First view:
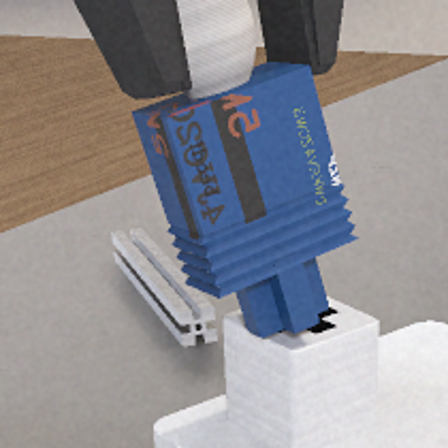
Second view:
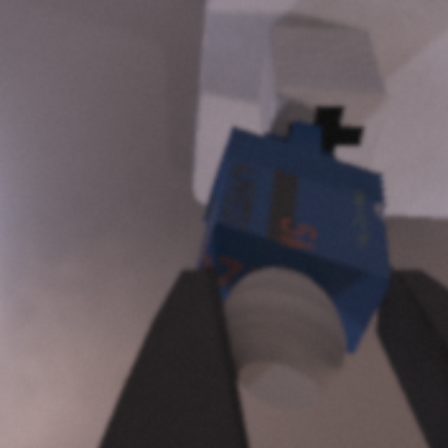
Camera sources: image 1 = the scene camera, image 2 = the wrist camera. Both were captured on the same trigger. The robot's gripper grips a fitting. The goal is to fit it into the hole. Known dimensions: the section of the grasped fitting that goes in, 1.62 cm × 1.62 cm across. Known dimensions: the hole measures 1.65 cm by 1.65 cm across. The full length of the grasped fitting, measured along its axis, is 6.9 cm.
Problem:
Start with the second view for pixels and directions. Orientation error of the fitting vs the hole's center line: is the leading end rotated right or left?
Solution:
right
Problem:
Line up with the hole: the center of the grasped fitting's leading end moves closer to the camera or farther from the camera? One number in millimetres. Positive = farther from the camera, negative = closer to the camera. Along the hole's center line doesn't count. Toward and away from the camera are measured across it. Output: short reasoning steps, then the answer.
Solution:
The second view: leading end at [296, 152], hole at [324, 135]
The first view: leading end at [289, 321], hole at [300, 317]
Let g be the gap along the axis, d the offset away from the second view's camera, and s the offset to the right in the second view
s ≈ -6.7 mm
In the second view it looks 2.7 mm out along the axis: 0.67 g + 0.75 d + 0.02 s = 2.7
In the first view it looks -0.7 mm out along the axis: 0.92 g - 0.23 d + 0.33 s = -0.7
Solving: g = 2.1 mm, d = 1.9 mm
Final answer: -1.9
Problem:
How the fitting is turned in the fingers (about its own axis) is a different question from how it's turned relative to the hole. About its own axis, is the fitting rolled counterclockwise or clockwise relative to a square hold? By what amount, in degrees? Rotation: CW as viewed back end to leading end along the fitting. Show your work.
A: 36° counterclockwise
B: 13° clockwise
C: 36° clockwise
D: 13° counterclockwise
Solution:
Across its leading end, its midline runs from [262, 141] to [330, 163]
Square in the fingers, that would run from [261, 148] to [332, 156]
So it's rolled about 13° clockwise
Final answer: B
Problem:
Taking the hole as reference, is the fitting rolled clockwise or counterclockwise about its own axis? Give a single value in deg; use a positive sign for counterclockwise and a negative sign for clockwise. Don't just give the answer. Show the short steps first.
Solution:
Across its leading end, its midline runs from [262, 141] to [330, 163]
Matched to the hole, that would run from [261, 147] to [331, 157]
So it's rolled about 11° clockwise
Final answer: -11
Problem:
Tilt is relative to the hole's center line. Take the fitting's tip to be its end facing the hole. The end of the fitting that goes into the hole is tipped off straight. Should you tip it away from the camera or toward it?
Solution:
toward
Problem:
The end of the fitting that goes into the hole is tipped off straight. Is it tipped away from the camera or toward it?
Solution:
away
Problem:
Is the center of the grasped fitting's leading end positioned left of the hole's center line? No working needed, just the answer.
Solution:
yes
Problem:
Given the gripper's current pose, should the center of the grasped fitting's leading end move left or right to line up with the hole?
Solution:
right
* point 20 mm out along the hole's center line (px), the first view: [299, 224]
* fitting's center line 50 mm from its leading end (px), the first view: [215, 73]
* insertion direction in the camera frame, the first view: [-0.02, 0.85, 0.53]
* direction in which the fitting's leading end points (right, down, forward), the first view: [0.24, 0.85, 0.48]
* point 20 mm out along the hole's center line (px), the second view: [337, 201]
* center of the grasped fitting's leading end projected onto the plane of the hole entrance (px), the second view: [295, 146]
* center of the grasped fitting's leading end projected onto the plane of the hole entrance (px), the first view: [289, 331]
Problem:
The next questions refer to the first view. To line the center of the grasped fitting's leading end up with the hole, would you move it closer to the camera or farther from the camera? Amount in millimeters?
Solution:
farther, 6.6 mm
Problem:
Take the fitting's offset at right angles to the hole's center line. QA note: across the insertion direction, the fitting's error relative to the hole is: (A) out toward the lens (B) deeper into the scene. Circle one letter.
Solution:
A
